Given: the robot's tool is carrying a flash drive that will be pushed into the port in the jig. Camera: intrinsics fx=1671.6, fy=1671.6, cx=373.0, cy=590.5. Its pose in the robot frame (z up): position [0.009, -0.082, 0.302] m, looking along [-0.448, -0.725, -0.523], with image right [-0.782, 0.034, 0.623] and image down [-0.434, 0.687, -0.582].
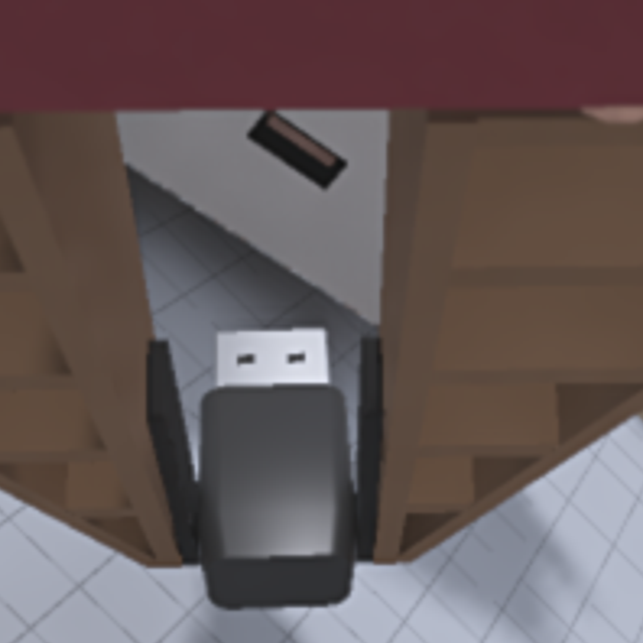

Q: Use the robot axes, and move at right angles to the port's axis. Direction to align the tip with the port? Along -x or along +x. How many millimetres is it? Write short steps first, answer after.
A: Move right ≈ 2.9 mm, along [-0.81, 0.00, 0.59]
Move farther from the camera ≈ -3.9 mm, along [-0.59, 0.00, -0.81]
x: 2.9 × -0.81 + -3.9 × -0.59 = 0.0 mm
Answer: 0.0 mm
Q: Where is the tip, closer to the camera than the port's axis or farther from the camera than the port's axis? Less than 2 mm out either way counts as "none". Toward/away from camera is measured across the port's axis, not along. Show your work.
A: Tip at (271, 347), port at (297, 149)
Gap along the axis ≈ 36.4 mm
Pushed straight in, it lands at (274, 177)
Its miss has a component of 28.4 px farther from the camera
Scale that way ≈ 7.28 px/mm
Offset = 28.4 / 7.28 = 3.9 mm
Answer: farther
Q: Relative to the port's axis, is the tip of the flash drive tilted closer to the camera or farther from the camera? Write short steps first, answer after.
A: If it were straight, the flash drive would be seen about 35° from end-on
It's seen about 33° from end-on
Its tail end leans 35 - 33 = 2° closer to the camera, so its tip points farther from the camera
Answer: farther
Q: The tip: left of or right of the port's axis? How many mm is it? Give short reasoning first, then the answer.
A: Tip at (271, 347), port at (297, 149)
Gap along the axis ≈ 36.4 mm
Pushed straight in, it lands at (274, 177)
Its miss has a component of 23.1 px left
Scale that way ≈ 8.09 px/mm
Offset = 23.1 / 8.09 = 2.9 mm
Answer: 2.9 mm left
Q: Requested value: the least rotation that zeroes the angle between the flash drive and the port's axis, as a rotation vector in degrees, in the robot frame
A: [-3, 0, 0]
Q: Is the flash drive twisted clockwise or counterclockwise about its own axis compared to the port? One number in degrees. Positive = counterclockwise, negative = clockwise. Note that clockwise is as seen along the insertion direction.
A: 38
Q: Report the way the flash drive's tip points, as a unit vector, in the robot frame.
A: [0.00, -1.00, -0.05]
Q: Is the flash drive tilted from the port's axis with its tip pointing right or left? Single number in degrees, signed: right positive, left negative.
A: -2
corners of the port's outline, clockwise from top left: (268, 106), (349, 163), (325, 191), (244, 136)
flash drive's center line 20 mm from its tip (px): (274, 456)
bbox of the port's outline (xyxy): [244, 106, 349, 191]
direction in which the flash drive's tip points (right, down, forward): [-0.06, -0.65, 0.75]
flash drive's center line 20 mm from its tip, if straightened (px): (269, 463)
